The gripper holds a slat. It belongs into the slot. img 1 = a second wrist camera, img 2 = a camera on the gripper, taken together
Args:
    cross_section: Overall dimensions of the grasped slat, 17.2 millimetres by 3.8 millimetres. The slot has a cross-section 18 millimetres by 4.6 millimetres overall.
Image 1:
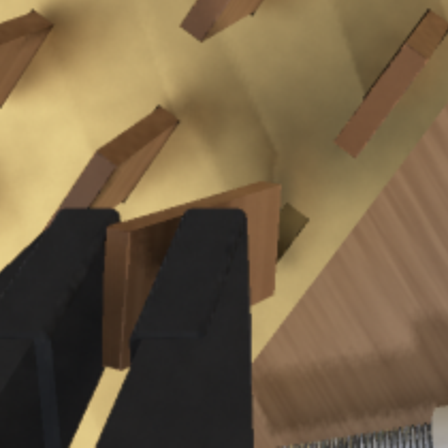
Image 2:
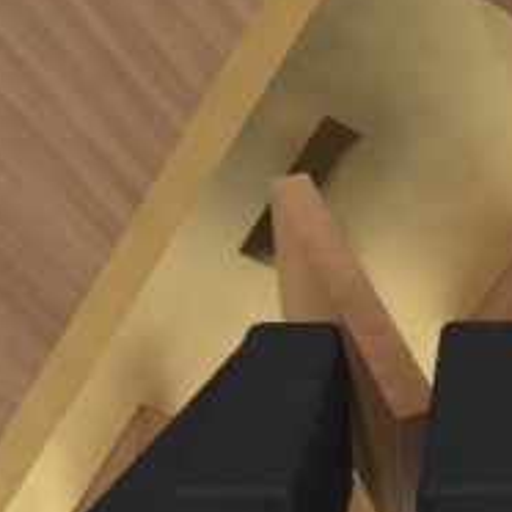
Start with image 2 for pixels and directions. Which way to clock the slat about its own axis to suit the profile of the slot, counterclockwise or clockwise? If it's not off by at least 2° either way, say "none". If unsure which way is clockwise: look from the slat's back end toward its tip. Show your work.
Across its tip, its midline runs from [274, 248] to [310, 240]
Matched to the slot, that would run from [277, 239] to [308, 249]
So it's rolled about 35° counterclockwise
Final answer: Clockwise
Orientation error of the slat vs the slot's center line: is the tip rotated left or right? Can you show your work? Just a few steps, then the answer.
Tip at [292, 244]
30 mm back along its center line: [395, 439]
If it were straight, that would be at [297, 410]
The difference has a component of 97.3 px right
At about 12.0 px/mm, that's 97.3 / 12.0 = 8.1 mm
Its back end leans asin(8.1 / 30) = 16° that way, so its tip points left
Final answer: Left
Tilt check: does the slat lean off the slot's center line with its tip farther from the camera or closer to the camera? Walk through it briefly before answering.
Tip at [292, 244]
30 mm back along its center line: [395, 439]
If it were straight, that would be at [297, 410]
The difference has a component of 44.8 px farther from the camera
At about 9.74 px/mm, that's 44.8 / 9.74 = 4.6 mm
Its back end leans asin(4.6 / 30) = 9° that way, so its tip points closer to the camera
Final answer: Closer
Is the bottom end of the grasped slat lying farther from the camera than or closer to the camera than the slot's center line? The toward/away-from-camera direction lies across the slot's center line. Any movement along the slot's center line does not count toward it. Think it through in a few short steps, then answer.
Image 2: tip at [292, 244], slot at [299, 194]
Image 1: tip at [268, 237], slot at [268, 252]
Let g be the gap along the axis, d the offset away from image 2's camera, and s the offset to the right in image 2
s ≈ -0.9 mm
In image 2 it looks 5.1 mm out along the axis: 0.42 g + 0.91 d + 0.01 s = 5.1
In image 1 it looks -1.8 mm out along the axis: 0.5 g - 0.74 d + 0.44 s = -1.8
Solving: g = 3.3 mm, d = 4.1 mm
Final answer: Farther
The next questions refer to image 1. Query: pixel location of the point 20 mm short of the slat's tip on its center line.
[190, 267]
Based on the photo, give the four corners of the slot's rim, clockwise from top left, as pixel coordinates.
[286, 202], [309, 219], [249, 301], [227, 284]
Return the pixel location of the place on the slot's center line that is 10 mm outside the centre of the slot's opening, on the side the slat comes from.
[247, 280]
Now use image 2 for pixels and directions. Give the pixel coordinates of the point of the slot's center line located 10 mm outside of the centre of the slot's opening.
[301, 238]
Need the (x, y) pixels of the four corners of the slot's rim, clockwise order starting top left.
[325, 114], [364, 135], [276, 271], [237, 252]
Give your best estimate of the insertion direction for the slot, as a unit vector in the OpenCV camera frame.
[-0.19, -0.48, 0.86]
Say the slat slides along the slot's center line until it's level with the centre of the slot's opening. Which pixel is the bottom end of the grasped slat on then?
[292, 230]
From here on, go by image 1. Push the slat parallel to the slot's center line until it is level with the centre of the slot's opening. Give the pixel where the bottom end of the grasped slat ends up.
[274, 228]
